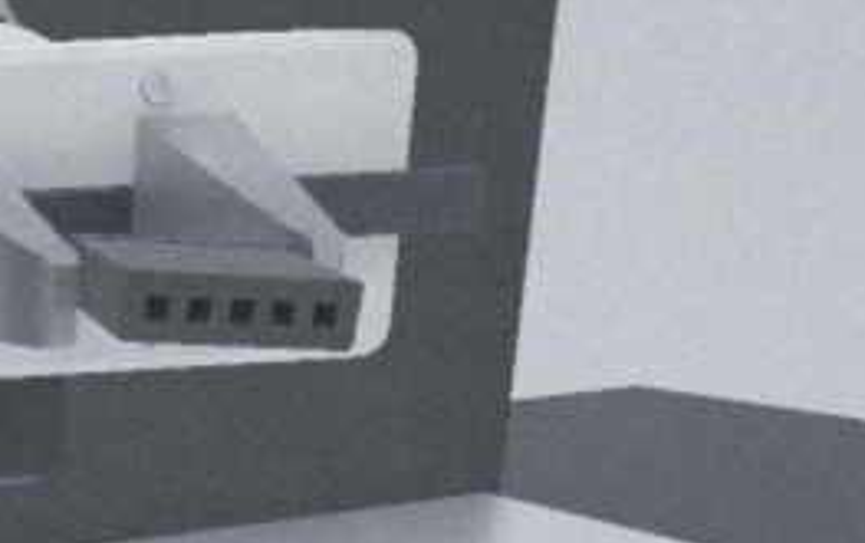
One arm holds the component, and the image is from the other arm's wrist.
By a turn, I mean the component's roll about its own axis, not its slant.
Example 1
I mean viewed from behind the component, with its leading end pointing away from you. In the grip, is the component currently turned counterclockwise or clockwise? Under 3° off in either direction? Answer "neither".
counterclockwise

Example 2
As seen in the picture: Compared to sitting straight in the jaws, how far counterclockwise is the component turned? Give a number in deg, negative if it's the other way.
-6
